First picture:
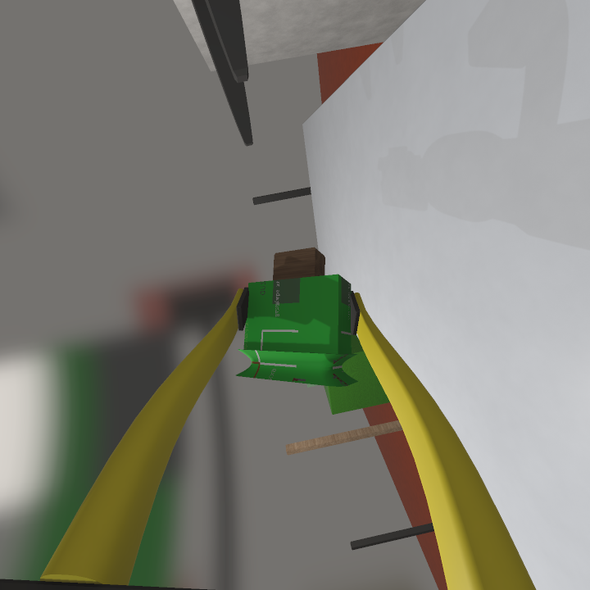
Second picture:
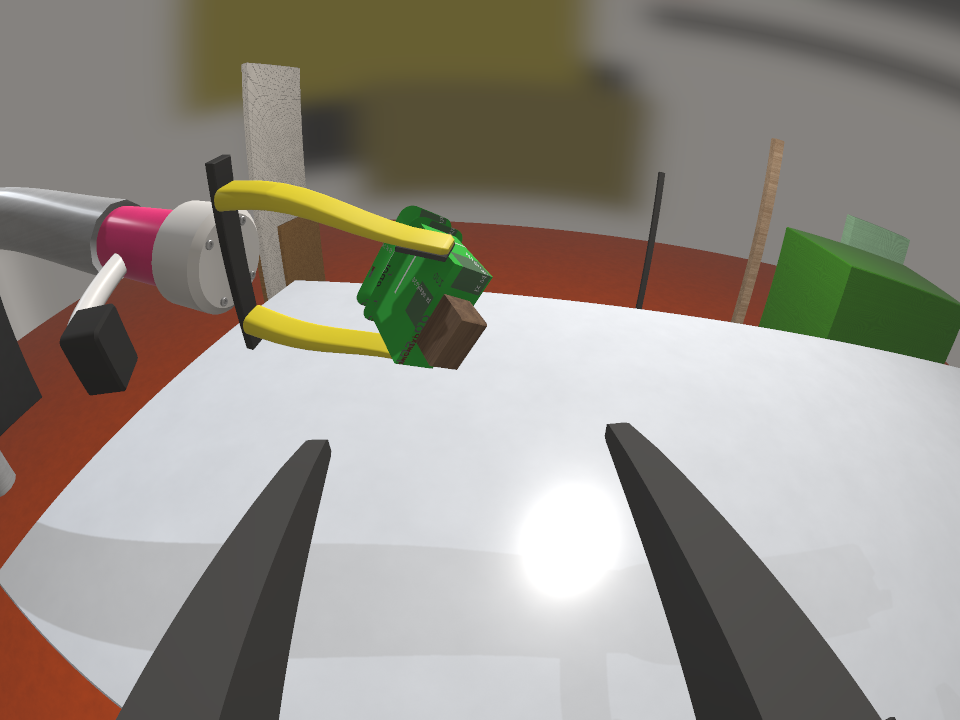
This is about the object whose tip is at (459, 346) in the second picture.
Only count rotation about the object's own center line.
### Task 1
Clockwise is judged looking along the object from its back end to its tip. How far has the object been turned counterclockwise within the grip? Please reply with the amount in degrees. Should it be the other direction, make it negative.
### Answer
27
